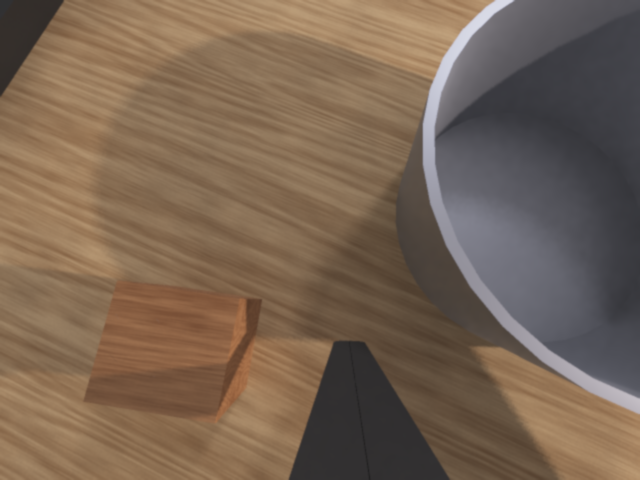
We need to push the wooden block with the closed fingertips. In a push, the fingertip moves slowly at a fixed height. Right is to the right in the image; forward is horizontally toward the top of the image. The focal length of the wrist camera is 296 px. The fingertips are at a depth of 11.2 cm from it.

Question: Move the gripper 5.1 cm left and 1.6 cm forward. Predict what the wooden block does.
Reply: It slides, and turns counterclockwise by about 15° (seen from above).

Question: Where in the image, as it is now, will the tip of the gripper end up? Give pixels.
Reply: [216, 303]

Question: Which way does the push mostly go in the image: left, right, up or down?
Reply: left

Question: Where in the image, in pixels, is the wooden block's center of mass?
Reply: [189, 340]

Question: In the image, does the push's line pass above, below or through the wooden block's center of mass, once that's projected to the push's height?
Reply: Above it

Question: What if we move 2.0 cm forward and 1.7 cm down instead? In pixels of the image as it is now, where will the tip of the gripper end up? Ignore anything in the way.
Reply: [344, 294]

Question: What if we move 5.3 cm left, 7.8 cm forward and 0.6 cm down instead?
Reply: [227, 164]
